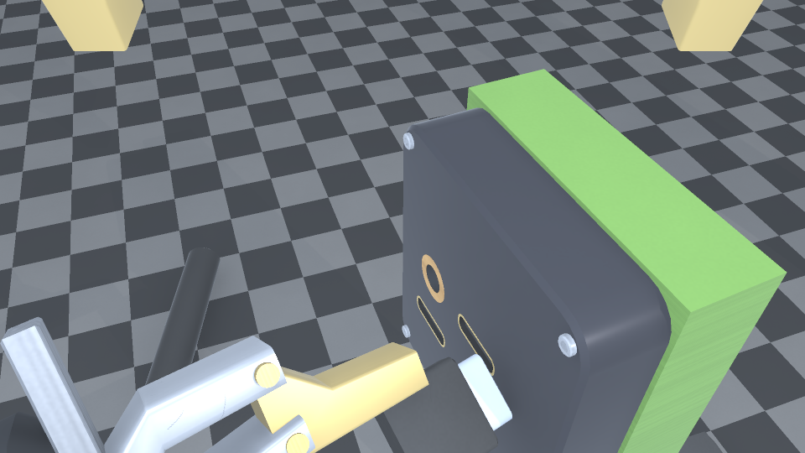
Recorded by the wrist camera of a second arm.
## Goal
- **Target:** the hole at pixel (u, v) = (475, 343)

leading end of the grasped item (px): (493, 386)
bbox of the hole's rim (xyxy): [459, 316, 493, 372]
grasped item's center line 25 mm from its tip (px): (406, 440)
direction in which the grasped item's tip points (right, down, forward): [0.82, -0.38, 0.42]
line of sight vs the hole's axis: 70°
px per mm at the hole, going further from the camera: 1.4
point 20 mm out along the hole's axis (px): (403, 371)
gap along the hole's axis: 2.4 mm
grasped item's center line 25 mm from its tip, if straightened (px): (396, 425)
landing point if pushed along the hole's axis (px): (501, 382)
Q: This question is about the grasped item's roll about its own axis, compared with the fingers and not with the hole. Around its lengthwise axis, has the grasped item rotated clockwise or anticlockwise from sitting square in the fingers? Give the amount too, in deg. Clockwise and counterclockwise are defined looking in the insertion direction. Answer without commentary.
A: anticlockwise, 20°
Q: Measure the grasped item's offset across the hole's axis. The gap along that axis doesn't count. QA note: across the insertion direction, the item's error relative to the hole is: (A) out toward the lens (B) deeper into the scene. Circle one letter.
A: A
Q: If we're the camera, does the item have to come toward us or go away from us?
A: away from us
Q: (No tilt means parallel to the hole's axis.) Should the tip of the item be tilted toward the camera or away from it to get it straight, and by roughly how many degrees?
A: Toward the camera, 5°
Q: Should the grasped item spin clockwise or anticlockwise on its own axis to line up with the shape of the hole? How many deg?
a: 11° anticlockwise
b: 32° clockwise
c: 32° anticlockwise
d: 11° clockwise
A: c
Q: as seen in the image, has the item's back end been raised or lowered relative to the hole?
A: it's been lowered.
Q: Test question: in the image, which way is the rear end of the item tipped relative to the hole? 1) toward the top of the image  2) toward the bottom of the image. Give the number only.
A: 2
